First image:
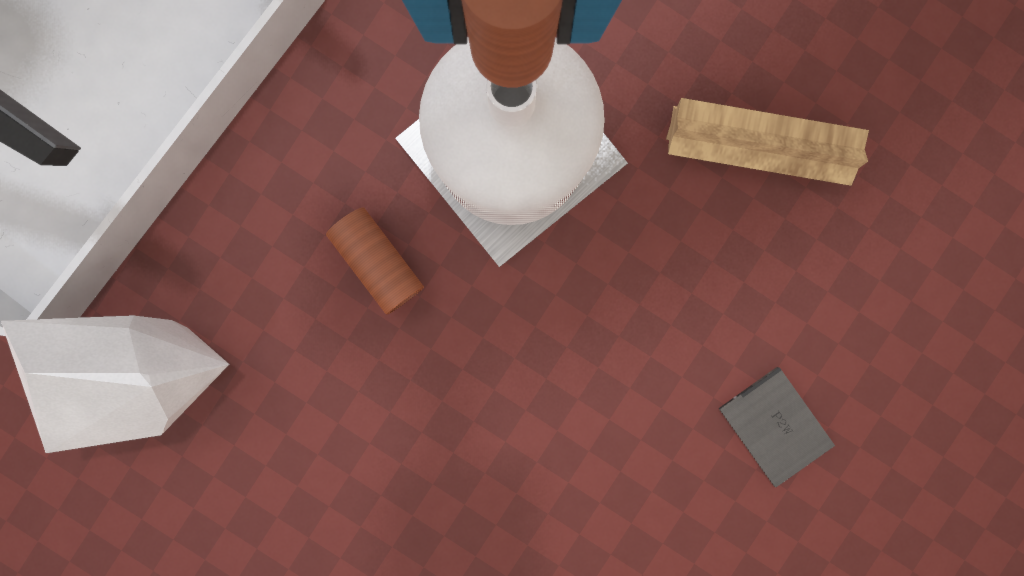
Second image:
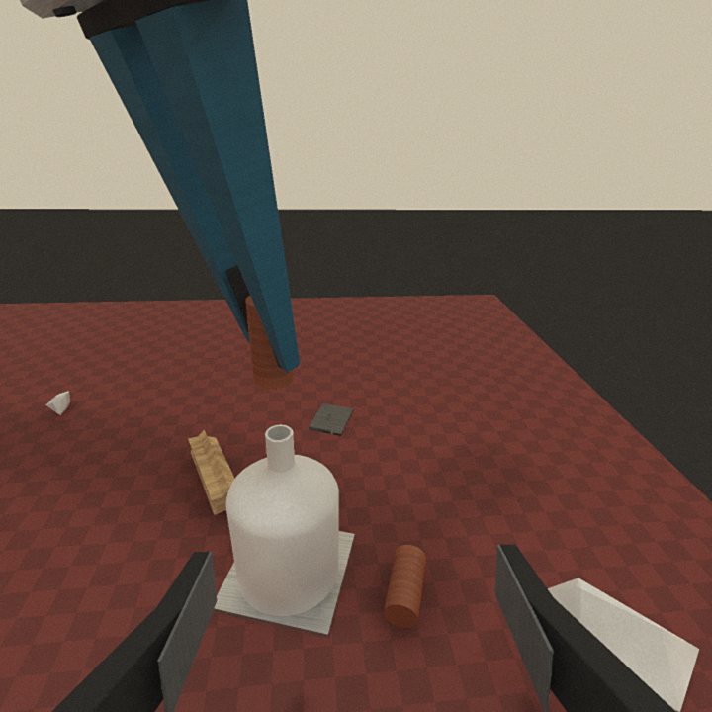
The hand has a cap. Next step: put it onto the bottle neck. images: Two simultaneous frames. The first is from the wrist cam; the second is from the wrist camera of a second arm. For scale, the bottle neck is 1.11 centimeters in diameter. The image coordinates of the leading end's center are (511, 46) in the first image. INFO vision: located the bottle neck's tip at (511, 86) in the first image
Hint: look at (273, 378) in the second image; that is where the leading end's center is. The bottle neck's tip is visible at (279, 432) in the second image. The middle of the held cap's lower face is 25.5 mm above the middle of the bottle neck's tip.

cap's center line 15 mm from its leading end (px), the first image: (511, 17)
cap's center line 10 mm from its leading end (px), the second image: (272, 355)
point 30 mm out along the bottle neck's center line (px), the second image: (274, 368)
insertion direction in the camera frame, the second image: [-0.02, 0.88, 0.47]
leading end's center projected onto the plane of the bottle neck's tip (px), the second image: (277, 433)
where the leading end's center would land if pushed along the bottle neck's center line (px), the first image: (511, 83)
